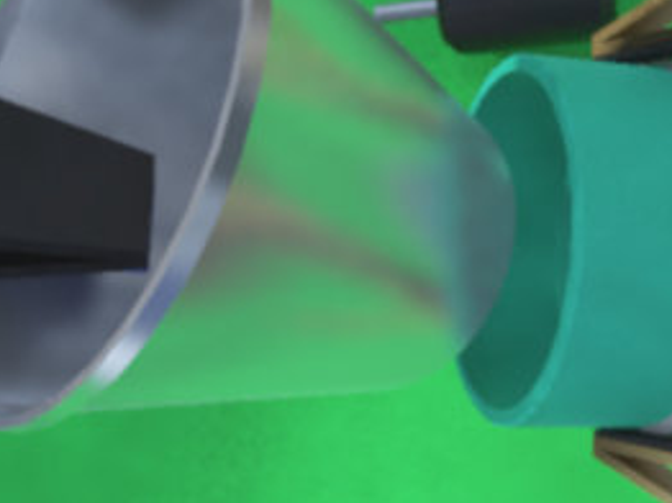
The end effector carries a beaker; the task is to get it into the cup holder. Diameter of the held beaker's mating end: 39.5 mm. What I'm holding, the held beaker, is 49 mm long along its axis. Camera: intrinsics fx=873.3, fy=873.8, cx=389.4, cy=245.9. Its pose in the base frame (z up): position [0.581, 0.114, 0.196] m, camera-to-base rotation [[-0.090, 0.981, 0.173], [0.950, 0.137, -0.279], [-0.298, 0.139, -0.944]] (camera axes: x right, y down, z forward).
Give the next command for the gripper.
Swing the beaker's rear end 13 deg toward the bottom of the picture and 31 deg further from the camera, pivoting on its leading end. Then slide it straight in.

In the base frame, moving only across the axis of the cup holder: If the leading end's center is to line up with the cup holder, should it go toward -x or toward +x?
-x

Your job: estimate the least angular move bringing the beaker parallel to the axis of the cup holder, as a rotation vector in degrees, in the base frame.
[28, 9, 16]

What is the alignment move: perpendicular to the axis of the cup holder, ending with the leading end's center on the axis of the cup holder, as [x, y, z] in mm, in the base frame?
[-1.0, -0.9, -1.5]

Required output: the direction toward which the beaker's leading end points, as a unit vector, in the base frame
[0.31, 0.48, -0.82]

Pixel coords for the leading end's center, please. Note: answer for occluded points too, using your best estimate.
(394, 244)

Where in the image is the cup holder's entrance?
(497, 240)

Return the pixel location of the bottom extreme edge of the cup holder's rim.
(489, 407)

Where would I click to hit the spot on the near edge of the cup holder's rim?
(571, 242)

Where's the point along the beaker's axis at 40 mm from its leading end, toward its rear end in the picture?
(135, 146)

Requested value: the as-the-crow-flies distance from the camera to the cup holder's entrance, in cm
12.5 cm

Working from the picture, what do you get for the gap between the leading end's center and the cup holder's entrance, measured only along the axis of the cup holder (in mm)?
15.4 mm

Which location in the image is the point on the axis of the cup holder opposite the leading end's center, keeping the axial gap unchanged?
(392, 234)

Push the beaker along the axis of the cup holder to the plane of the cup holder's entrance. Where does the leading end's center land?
(501, 249)
